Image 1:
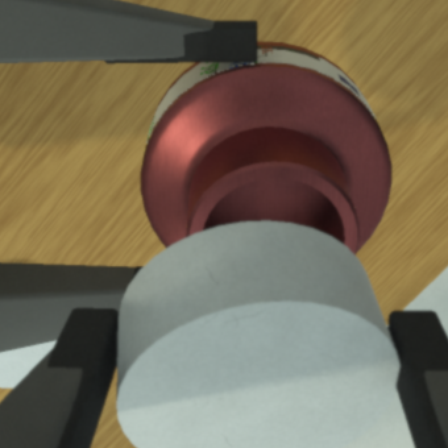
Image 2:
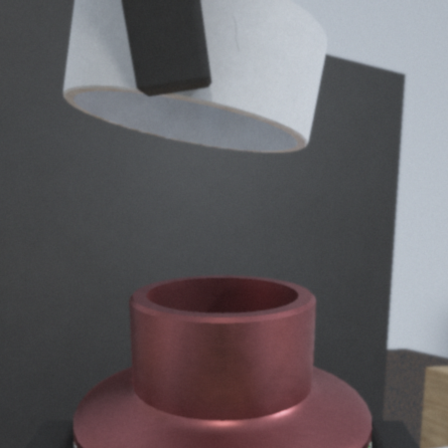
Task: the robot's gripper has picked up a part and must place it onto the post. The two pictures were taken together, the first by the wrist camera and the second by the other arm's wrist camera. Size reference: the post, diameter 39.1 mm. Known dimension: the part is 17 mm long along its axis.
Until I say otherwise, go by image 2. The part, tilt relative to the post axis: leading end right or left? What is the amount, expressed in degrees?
10° left

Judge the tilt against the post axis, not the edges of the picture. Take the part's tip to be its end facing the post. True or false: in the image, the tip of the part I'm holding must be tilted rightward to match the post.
True

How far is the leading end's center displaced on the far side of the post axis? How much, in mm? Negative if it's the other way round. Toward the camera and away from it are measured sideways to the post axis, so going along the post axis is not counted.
-7

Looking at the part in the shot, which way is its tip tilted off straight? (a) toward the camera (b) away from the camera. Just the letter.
a

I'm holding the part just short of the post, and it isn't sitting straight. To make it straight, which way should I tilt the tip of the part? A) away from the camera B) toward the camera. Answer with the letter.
A

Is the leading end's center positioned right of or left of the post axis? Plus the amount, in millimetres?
7 mm left

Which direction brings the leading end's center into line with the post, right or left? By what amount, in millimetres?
7 mm right
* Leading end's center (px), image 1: [247, 315]
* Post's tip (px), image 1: [273, 241]
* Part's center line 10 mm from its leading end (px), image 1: [255, 362]
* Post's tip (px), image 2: [222, 292]
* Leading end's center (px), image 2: [187, 125]
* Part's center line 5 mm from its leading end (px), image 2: [192, 97]
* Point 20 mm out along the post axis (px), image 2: [222, 196]
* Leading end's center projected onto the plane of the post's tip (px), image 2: [190, 300]
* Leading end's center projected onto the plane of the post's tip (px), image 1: [242, 218]

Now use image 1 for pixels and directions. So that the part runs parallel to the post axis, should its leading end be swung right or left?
Right

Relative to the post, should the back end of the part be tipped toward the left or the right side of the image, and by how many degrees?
Toward the left side, 5 degrees
